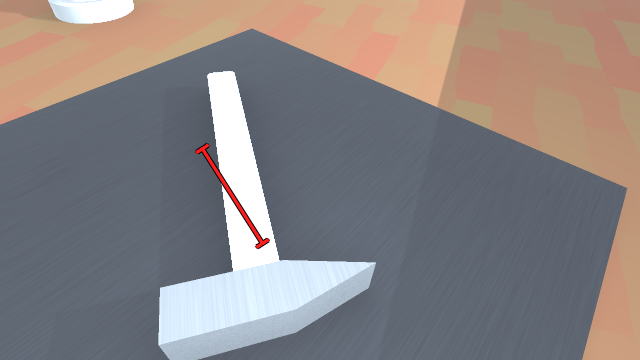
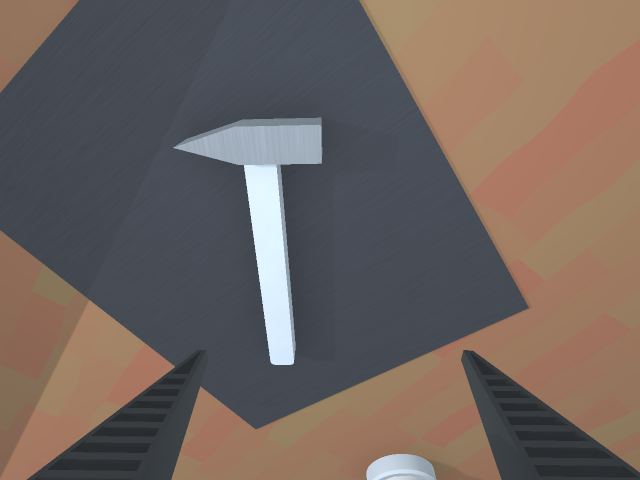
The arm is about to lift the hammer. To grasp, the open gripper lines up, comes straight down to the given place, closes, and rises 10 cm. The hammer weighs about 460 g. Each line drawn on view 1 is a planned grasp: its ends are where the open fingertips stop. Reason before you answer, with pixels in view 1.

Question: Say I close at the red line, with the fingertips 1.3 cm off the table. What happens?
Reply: Open fingertips: [202, 148] and [262, 243]
Way in: a finger hits the hammer at [260, 244].
Answer: A finger hits the hammer on the way in.
